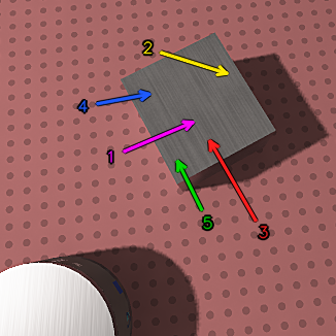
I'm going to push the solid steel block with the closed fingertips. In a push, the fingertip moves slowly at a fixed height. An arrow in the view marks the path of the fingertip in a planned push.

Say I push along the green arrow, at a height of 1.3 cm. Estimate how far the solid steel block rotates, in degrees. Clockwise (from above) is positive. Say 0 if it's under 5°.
20
